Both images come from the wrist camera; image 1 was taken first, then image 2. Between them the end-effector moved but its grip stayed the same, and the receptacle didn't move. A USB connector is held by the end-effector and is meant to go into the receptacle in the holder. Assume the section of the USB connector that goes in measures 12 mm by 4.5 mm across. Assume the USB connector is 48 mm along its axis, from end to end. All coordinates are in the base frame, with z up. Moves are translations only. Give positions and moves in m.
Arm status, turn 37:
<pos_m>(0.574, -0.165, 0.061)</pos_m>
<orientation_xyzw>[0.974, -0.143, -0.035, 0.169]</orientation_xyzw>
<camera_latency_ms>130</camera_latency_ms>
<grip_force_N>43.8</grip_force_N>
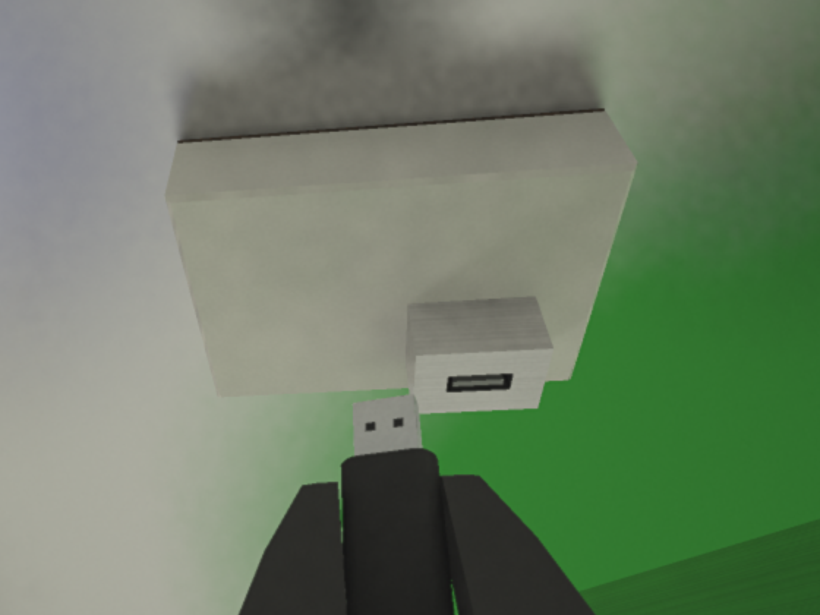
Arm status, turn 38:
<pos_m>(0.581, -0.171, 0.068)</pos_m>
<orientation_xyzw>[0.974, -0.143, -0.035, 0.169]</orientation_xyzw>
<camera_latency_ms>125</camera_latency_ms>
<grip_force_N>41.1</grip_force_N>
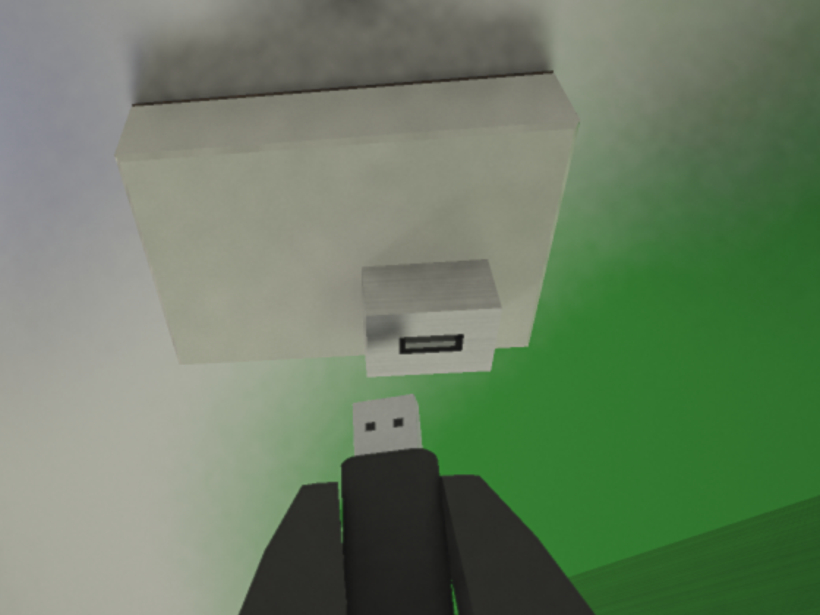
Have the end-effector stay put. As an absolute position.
(0.581, -0.171, 0.068)
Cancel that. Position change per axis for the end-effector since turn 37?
(0.007, -0.006, 0.007)
